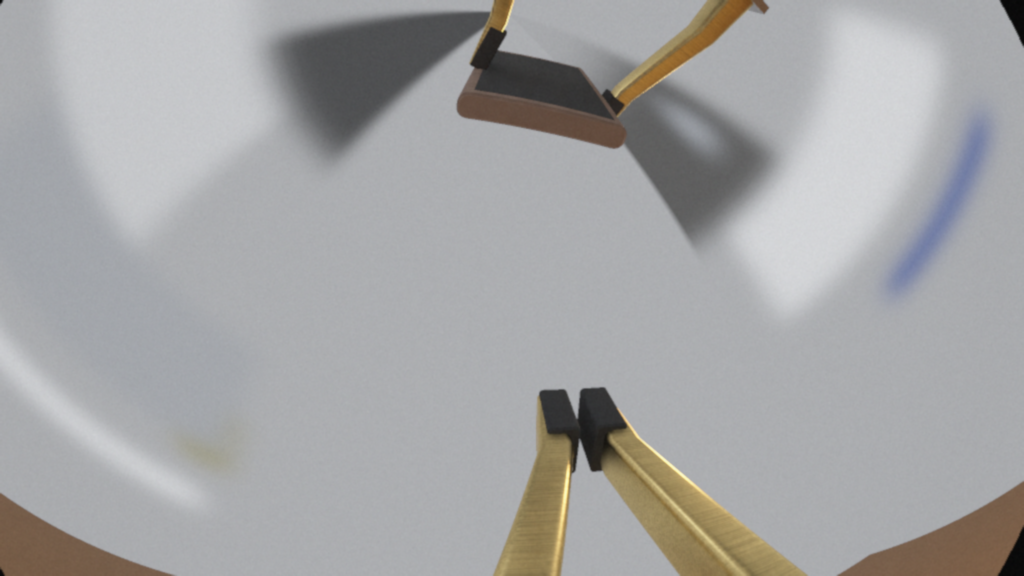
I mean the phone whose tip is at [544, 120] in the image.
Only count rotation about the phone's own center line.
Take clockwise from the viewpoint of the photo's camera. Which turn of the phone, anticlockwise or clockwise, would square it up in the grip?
Clockwise
